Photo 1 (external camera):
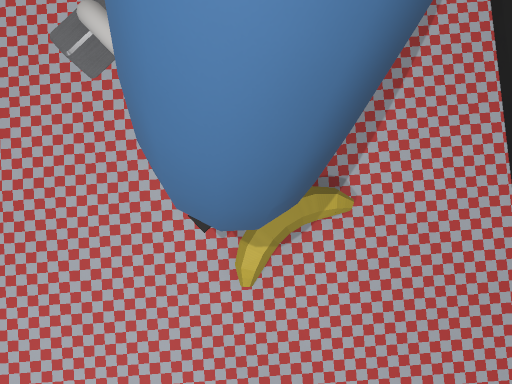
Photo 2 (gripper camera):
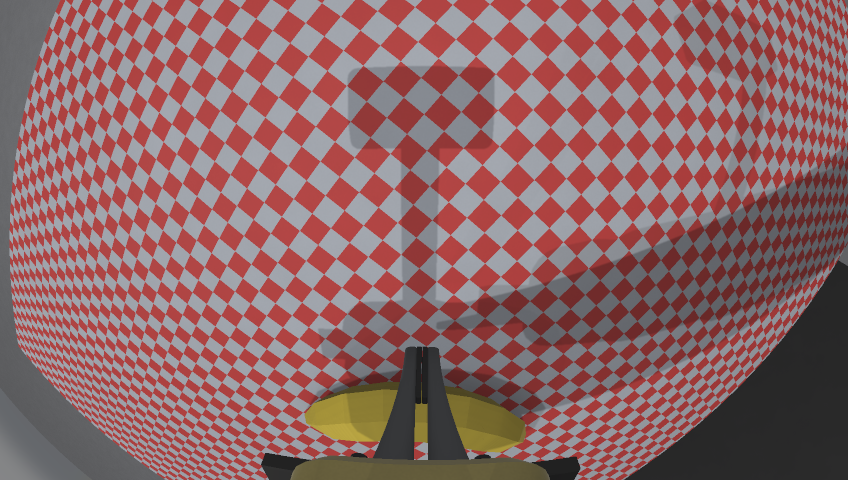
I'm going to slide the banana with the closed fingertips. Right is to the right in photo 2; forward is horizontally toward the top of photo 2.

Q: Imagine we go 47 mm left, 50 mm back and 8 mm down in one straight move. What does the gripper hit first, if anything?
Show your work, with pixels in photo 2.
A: Path of the gripper's tip: (422, 349) to (342, 403)
Height above the table: 16 mm to 8 mm
After 36 mm, a finger hits the banana at (383, 389).
Answer: The banana
